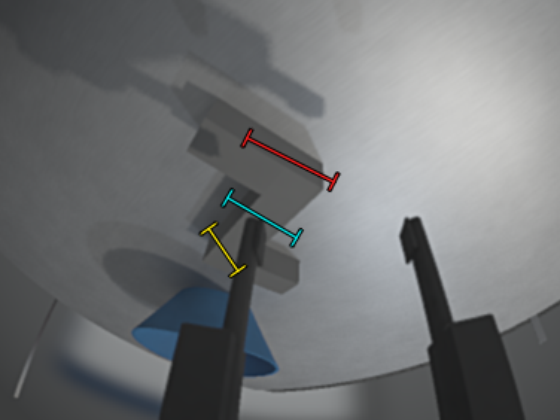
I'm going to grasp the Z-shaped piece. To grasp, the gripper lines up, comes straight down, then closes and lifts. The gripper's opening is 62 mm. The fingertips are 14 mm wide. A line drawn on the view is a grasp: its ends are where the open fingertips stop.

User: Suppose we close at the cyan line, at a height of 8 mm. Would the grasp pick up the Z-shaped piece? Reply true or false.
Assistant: true
